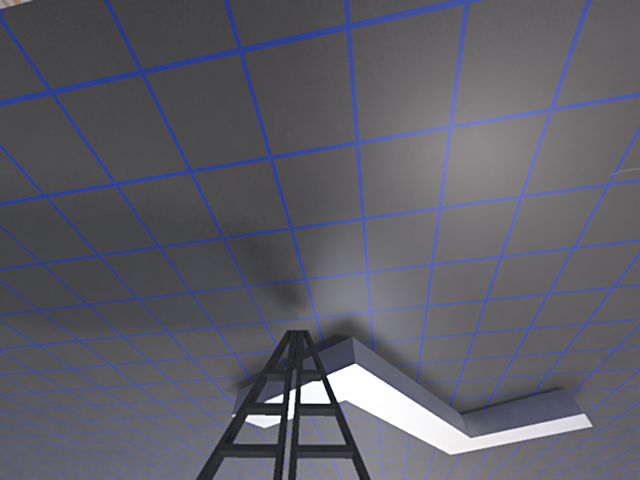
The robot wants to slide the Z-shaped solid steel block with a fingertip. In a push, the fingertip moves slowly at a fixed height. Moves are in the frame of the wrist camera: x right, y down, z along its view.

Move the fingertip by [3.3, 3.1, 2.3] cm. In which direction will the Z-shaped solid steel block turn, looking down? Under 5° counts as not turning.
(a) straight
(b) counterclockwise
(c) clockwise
a
